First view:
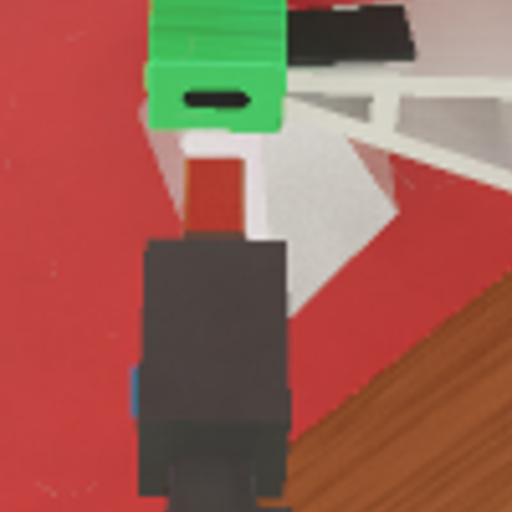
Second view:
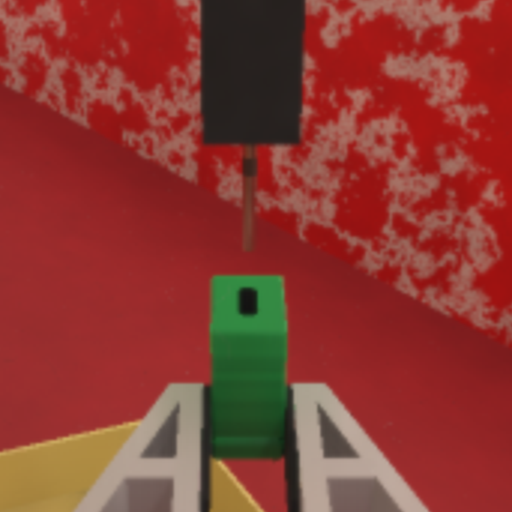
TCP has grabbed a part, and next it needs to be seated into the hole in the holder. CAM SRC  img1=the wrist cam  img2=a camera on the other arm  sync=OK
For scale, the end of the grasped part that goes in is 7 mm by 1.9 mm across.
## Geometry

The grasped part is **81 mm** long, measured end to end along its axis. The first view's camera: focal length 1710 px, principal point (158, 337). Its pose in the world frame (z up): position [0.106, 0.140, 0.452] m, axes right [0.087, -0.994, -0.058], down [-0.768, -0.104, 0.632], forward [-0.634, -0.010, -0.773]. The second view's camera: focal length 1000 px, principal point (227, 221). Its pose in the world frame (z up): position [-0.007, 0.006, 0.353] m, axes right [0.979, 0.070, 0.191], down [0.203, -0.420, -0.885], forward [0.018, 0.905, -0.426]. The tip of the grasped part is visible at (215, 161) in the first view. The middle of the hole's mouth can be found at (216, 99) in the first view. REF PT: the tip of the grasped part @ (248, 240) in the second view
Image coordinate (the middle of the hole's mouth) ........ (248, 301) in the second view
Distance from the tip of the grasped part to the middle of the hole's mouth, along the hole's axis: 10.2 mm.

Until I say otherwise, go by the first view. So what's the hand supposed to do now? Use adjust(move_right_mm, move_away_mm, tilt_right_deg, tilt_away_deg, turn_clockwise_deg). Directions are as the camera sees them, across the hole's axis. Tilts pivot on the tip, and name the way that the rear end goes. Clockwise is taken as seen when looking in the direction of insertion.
adjust(0.0, 0.0, 0, 0, 0)
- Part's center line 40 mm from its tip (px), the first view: (212, 450)
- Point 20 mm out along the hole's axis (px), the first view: (214, 224)
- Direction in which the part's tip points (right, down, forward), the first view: [0.03, -0.77, 0.64]
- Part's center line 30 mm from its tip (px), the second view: (250, 34)
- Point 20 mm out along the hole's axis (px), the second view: (249, 177)
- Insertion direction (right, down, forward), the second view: [0.00, 0.89, 0.46]
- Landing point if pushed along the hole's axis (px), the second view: (248, 301)
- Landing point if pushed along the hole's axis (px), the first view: (216, 99)
